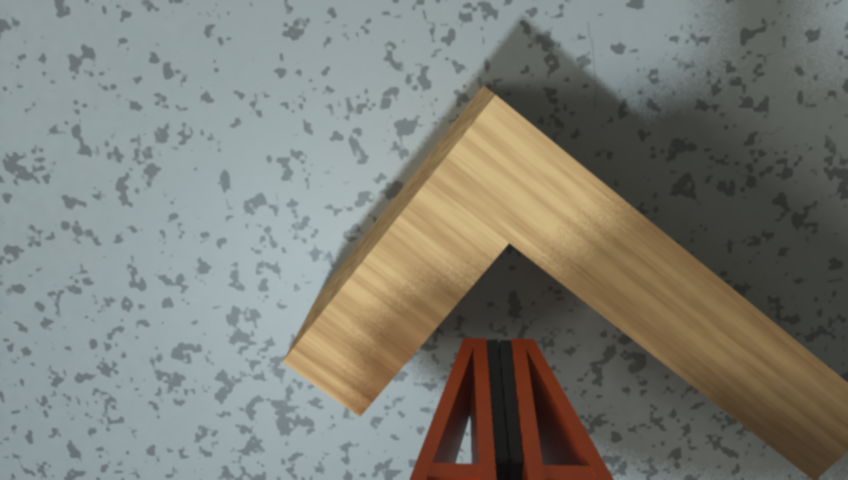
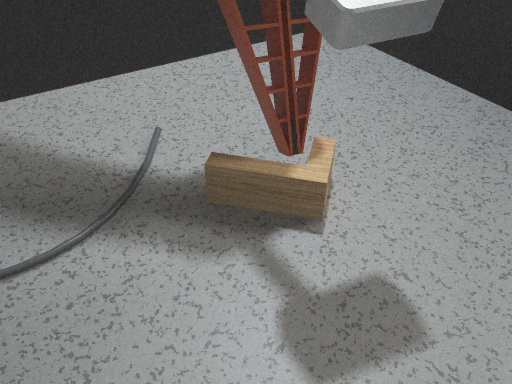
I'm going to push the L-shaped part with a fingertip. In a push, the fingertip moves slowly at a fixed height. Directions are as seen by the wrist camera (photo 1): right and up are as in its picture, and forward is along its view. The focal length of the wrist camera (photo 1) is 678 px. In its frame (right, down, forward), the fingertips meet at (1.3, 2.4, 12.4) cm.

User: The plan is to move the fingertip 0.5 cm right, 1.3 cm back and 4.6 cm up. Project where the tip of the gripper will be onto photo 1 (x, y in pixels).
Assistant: (536, 107)

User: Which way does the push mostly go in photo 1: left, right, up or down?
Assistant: up

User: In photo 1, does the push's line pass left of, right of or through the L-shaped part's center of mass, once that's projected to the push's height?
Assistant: Left of it

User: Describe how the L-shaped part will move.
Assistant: It slides, and turns clockwise by about 35° (seen from above).

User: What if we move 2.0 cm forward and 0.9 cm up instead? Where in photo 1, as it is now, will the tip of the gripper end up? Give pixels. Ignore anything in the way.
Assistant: (486, 310)

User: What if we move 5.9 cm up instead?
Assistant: (495, 48)

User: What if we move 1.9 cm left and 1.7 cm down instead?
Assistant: (391, 466)

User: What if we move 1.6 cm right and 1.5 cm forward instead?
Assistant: (568, 359)

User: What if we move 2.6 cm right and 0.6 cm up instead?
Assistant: (638, 342)
